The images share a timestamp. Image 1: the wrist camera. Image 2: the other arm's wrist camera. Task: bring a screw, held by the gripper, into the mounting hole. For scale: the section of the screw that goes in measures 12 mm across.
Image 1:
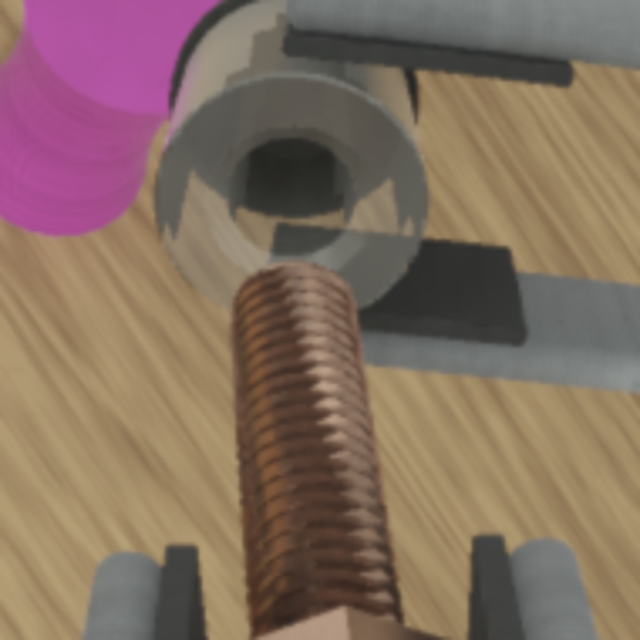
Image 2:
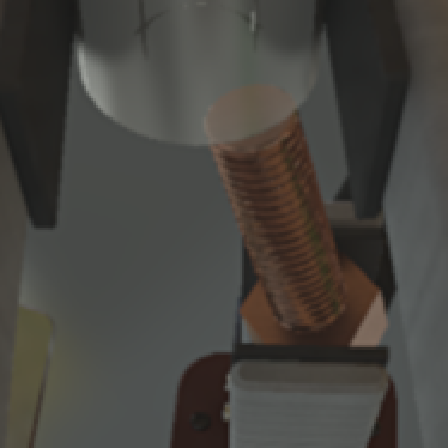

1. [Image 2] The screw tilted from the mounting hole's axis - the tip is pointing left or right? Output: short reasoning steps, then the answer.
Tip at (249, 115)
50 mm back along its center line: (316, 323)
If it were straight, that would be at (244, 306)
The difference has a component of 70.5 px right
At about 6.36 px/mm, that's 70.5 / 6.36 = 11.1 mm
Its rear end leans asin(11.1 / 50) = 13° that way, so its tip points left
Final answer: left
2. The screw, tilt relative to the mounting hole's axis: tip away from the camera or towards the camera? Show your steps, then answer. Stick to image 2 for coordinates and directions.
Tip at (249, 115)
50 mm back along its center line: (316, 323)
If it were straight, that would be at (244, 306)
The difference has a component of 23.0 px towards the camera
At about 5.3 px/mm, that's 23.0 / 5.3 = 4.3 mm
Its rear end leans asin(4.3 / 50) = 5° that way, so its tip points away from the camera
Final answer: away
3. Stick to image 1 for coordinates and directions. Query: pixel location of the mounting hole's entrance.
(290, 205)
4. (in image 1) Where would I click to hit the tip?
(291, 306)
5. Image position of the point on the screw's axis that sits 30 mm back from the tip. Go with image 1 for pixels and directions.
(318, 554)
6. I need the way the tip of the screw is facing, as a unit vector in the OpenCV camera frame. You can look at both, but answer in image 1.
[-0.11, -0.68, 0.72]
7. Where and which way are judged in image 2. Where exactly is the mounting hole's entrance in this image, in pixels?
(199, 54)
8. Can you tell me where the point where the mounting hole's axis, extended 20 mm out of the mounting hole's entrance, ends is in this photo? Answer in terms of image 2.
(202, 158)
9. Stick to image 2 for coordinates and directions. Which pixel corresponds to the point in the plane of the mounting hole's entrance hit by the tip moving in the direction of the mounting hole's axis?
(251, 57)
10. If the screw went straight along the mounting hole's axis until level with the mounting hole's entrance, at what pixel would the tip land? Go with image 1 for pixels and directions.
(292, 259)
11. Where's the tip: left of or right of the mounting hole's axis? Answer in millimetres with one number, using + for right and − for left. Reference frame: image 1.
0.3
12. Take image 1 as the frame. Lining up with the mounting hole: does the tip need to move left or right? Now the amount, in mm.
left, 0.3 mm
